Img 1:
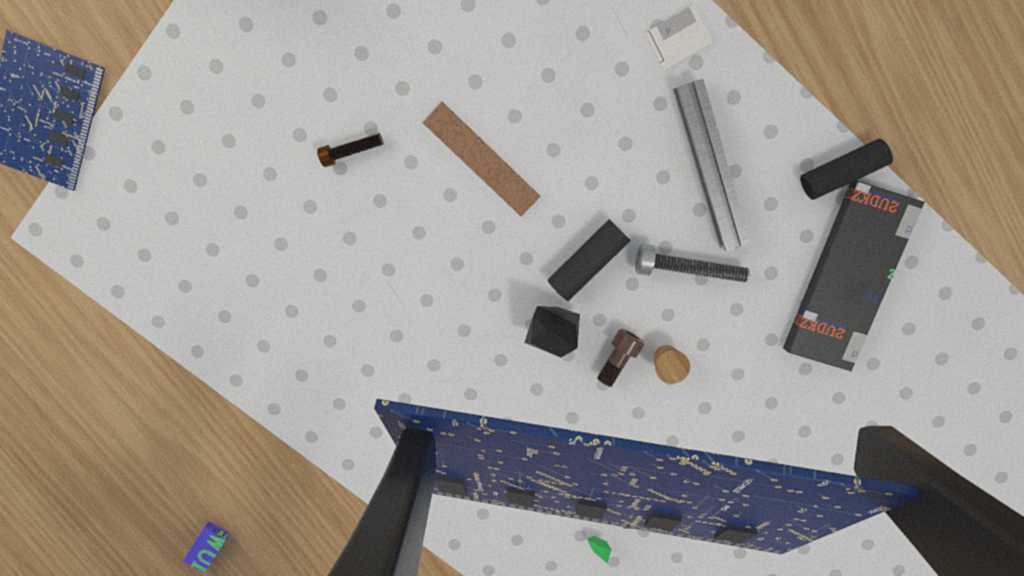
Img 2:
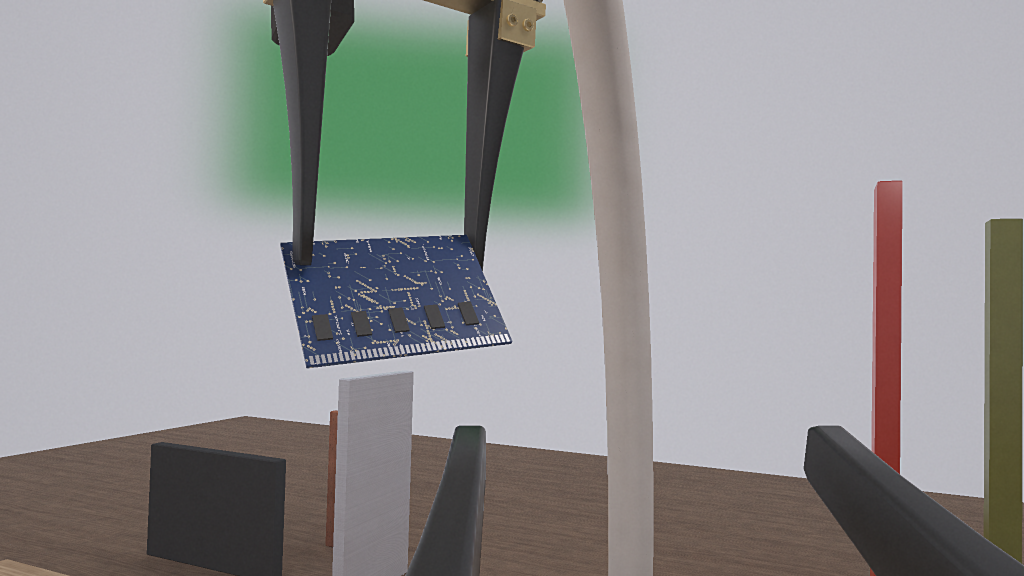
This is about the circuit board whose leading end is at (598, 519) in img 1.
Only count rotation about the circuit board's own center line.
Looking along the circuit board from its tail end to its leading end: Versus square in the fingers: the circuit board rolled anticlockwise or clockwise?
clockwise
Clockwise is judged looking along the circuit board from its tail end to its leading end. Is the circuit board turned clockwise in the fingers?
yes
